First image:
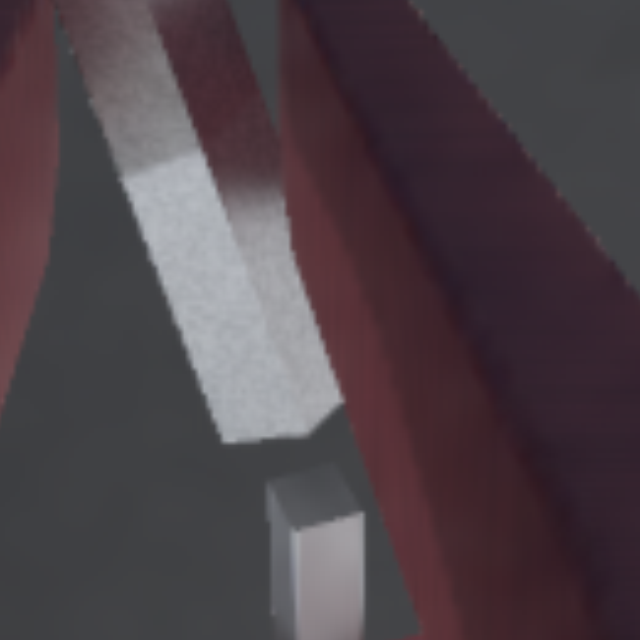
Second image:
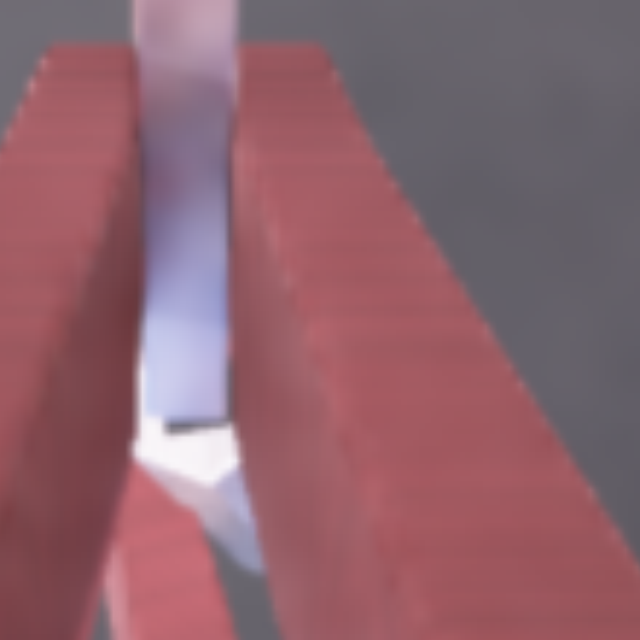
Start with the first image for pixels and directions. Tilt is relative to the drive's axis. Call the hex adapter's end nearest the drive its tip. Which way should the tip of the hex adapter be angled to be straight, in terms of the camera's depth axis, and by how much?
Away from the camera, 6°

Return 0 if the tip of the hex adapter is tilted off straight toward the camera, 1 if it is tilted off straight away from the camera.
0

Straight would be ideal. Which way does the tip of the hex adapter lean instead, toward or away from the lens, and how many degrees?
Toward the lens, 6°

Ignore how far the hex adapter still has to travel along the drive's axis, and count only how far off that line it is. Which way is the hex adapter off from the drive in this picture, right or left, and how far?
Left, 2.4 mm

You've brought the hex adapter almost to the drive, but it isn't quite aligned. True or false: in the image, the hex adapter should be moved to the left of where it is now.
False

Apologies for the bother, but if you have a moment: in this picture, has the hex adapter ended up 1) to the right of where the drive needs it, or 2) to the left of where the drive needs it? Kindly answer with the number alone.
2

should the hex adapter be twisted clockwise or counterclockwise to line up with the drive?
counterclockwise

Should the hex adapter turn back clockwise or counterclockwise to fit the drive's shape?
counterclockwise

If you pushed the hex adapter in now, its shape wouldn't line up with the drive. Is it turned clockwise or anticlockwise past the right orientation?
It's turned clockwise past it.

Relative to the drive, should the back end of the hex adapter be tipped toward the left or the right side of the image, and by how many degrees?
Toward the right side, 17 degrees

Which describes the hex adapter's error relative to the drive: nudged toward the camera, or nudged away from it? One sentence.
It's nudged away from the camera.

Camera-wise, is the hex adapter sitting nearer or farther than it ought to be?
farther
